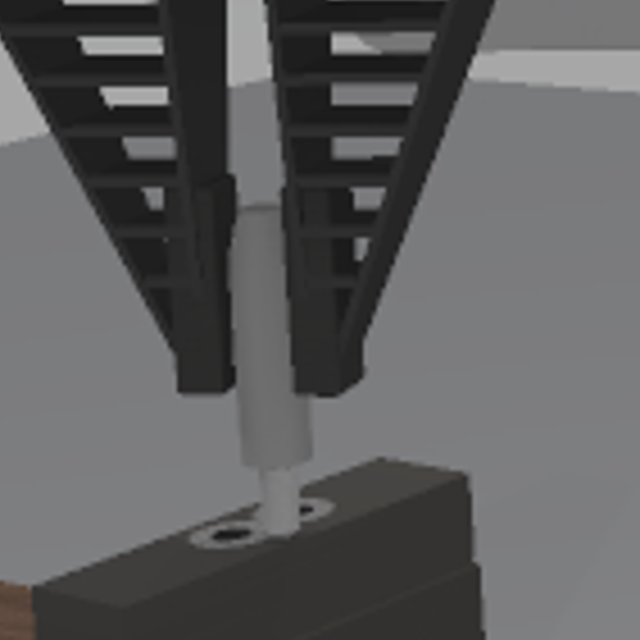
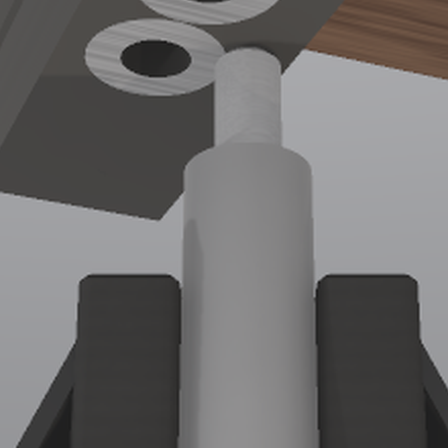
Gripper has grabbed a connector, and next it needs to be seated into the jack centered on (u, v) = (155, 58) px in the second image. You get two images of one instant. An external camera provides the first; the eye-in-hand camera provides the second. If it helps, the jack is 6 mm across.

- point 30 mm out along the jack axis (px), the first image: [217, 330]
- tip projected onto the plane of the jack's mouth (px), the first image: [281, 535]
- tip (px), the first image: [281, 534]
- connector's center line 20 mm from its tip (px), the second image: [248, 275]
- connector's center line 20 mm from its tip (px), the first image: [273, 397]
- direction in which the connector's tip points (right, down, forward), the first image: [0.04, 1.00, 0.08]
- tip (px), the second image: [248, 59]

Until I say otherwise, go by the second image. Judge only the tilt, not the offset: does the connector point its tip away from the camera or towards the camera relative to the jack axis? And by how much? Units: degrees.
1 degree away

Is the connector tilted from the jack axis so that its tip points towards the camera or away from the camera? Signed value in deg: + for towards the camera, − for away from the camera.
-1
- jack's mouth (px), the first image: [231, 534]
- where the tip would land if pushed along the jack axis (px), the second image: [248, 57]
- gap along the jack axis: 0 mm

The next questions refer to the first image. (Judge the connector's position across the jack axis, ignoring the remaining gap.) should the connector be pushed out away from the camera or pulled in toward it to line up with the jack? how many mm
pushed out away from the camera, 3 mm

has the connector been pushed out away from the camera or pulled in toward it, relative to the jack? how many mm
pulled in toward the camera, 3 mm
